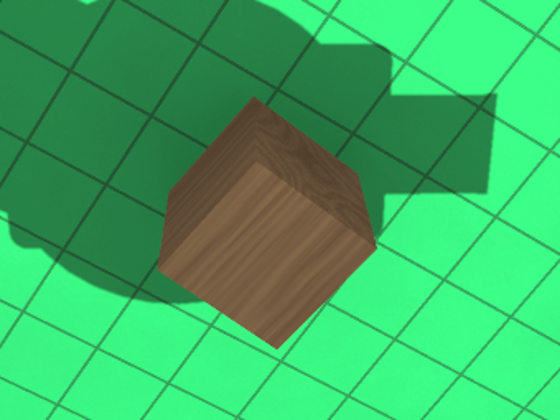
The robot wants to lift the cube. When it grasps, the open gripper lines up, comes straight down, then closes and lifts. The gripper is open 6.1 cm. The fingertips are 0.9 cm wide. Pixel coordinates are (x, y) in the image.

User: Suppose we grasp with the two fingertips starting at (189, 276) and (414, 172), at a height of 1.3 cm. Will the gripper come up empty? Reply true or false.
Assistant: false
